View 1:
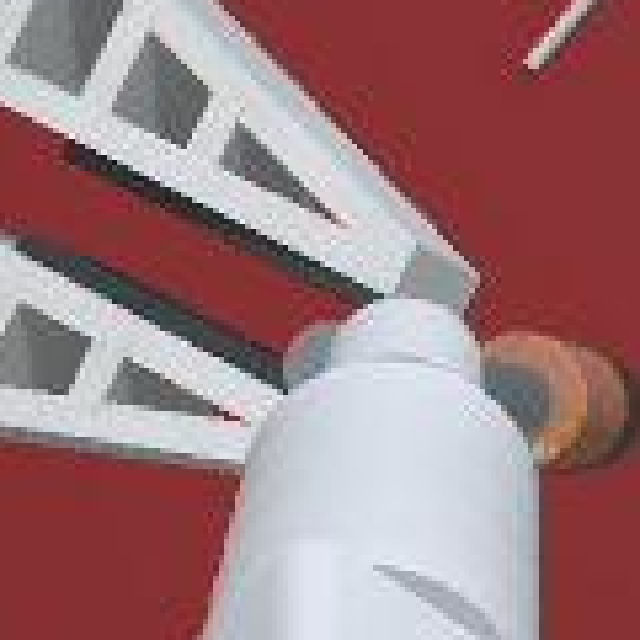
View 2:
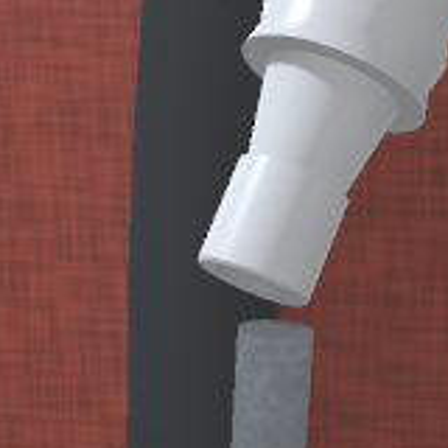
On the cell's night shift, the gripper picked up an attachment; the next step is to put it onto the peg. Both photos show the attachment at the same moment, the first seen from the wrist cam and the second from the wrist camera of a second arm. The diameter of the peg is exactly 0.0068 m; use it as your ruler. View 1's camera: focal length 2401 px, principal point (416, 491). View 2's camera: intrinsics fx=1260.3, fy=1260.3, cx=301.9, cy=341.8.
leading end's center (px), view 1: (405, 368)
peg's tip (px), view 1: (327, 368)
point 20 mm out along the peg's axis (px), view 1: (234, 352)
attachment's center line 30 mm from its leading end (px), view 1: (381, 563)
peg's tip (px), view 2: (275, 329)
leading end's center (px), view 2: (251, 284)
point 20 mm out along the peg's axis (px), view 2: (289, 103)
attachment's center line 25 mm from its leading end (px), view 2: (348, 47)
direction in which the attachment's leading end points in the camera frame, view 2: [-0.37, 0.92, -0.14]
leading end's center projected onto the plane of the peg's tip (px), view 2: (250, 311)
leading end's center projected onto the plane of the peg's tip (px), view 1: (415, 370)
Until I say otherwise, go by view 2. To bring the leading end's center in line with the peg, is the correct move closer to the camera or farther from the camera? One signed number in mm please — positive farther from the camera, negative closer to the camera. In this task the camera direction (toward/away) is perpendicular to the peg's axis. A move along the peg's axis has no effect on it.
-6
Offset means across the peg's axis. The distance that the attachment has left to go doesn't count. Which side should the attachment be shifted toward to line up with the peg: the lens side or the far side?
the lens side
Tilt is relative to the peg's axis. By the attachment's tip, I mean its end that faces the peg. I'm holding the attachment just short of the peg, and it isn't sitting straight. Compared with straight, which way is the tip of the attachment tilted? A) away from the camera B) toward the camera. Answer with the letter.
B
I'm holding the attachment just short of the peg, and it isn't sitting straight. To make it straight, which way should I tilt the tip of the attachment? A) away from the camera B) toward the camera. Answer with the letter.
A
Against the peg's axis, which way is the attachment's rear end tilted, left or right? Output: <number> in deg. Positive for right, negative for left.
19
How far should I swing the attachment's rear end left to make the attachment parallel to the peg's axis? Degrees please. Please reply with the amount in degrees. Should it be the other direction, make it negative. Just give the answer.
19
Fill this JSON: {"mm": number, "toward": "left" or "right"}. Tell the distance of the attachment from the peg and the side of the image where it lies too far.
{"mm": 2, "toward": "left"}
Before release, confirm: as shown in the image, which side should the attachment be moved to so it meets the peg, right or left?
Right
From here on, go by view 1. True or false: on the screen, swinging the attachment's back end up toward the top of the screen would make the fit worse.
False
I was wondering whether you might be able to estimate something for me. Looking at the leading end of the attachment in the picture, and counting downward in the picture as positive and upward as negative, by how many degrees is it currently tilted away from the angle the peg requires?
-23°
